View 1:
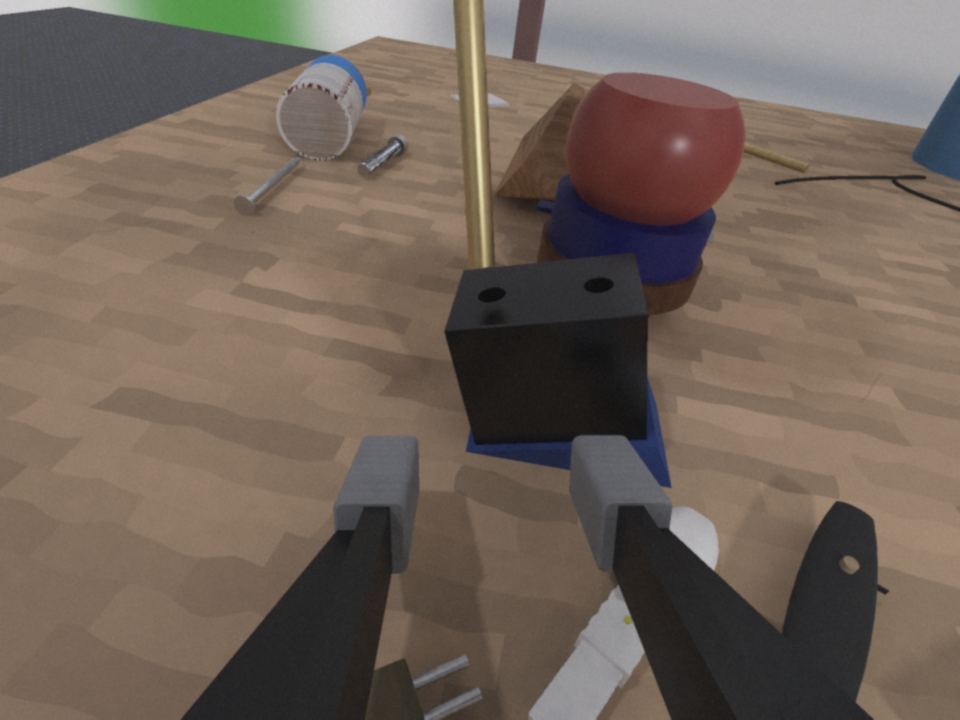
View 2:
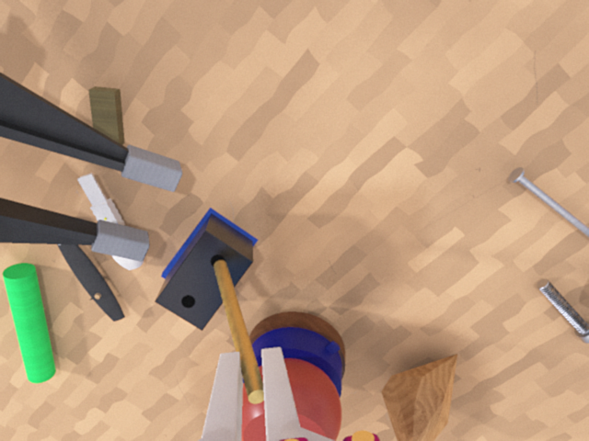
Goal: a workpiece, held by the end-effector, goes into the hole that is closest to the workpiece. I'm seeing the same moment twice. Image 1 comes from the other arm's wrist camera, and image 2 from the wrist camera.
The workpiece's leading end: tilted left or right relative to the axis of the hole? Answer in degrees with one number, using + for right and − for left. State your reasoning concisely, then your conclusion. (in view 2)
Leading end at (220, 265)
50 mm back along its center line: (244, 349)
If it were straight, that would be at (211, 318)
The difference has a component of 38.1 px right
At about 3.19 px/mm, that's 38.1 / 3.19 = 11.9 mm
Its back end leans asin(11.9 / 50) = 14° that way, so its leading end points left
So: -14
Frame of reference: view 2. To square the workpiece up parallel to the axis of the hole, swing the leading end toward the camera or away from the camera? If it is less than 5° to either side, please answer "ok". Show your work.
Leading end at (220, 265)
50 mm back along its center line: (244, 349)
If it were straight, that would be at (211, 318)
The difference has a component of 29.5 px away from the camera
At about 2.94 px/mm, that's 29.5 / 2.94 = 10.0 mm
Its back end leans asin(10.0 / 50) = 12° that way, so its leading end points toward the camera
So: Away
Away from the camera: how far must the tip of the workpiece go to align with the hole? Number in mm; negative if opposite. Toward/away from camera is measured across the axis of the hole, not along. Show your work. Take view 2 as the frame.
View 2: leading end at (220, 265), hole at (217, 261)
View 1: leading end at (482, 264), hole at (491, 294)
Let g be the gap along the axis, d the offset away from view 2's camera, and s the offset to the right in view 2
s ≈ 1.5 mm
In view 2 it looks 1.6 mm out along the axis: 0.32 g + 0.95 d - 0.01 s = 1.6
In view 1 it looks 6.3 mm out along the axis: 0.87 g + 0.11 d + 0.49 s = 6.3
Solving: g = 6.5 mm, d = -0.5 mm
So: 0.5
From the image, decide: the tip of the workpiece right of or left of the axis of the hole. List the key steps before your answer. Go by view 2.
Leading end at (220, 265), hole at (217, 261)
Gap along the axis ≈ 6.5 mm
Pushed straight in, it lands at (221, 260)
Its miss has a component of 3.5 px right
Scale that way ≈ 2.4 px/mm
Offset = 3.5 / 2.4 = 1.5 mm
So: Right
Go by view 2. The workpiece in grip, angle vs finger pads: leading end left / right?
Left
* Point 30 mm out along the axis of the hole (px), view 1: (462, 148)
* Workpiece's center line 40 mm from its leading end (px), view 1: (470, 40)
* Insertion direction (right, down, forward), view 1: [0.18, 0.78, 0.60]
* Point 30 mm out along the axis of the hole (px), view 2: (212, 287)
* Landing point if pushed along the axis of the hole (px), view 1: (487, 292)
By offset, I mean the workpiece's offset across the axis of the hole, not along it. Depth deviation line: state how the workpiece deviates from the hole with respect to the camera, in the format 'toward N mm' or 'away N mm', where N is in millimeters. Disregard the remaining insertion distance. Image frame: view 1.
away 1.3 mm
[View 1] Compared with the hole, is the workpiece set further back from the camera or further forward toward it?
Further back
